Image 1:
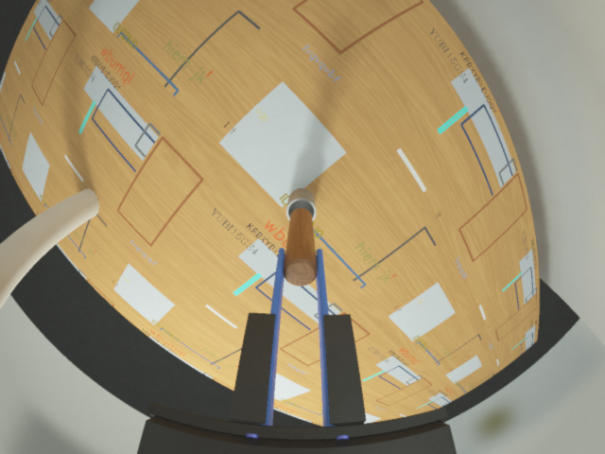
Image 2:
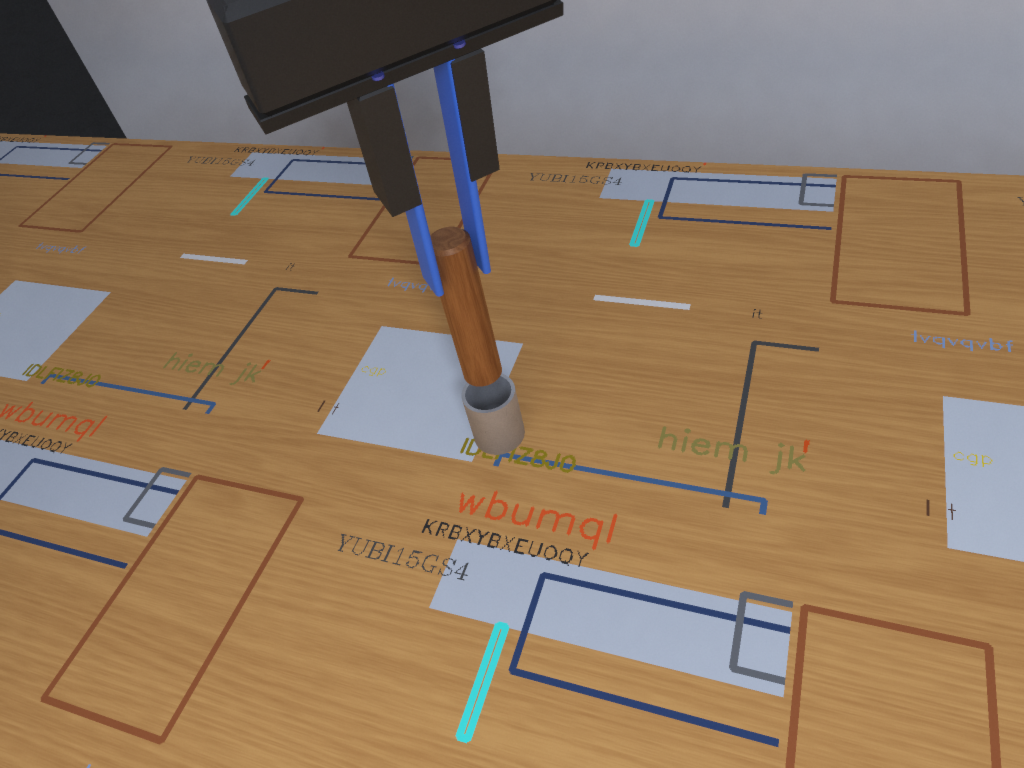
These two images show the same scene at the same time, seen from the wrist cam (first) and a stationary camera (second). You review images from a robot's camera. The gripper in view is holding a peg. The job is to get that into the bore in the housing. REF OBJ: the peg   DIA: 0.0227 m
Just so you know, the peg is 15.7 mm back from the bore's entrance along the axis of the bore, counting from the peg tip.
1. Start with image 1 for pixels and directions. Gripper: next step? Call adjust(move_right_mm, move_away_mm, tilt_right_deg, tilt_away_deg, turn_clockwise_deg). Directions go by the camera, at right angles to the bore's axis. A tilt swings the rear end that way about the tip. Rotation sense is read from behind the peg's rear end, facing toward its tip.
adjust(0.0, 0.0, 0, 0, 0)
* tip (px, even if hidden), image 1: (301, 217)
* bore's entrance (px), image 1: (301, 212)
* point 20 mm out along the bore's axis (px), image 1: (301, 219)
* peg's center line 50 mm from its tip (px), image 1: (300, 240)
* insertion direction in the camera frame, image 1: [0.00, -0.41, 0.91]
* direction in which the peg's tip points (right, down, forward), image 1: [0.00, -0.41, 0.91]
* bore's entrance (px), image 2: (488, 392)
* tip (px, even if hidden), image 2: (483, 374)
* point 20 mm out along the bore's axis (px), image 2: (481, 369)
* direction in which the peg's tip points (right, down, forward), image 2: [0.16, 0.67, 0.73]
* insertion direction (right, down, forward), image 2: [0.16, 0.67, 0.73]
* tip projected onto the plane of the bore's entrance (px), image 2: (488, 392)
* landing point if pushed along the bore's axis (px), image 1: (301, 212)
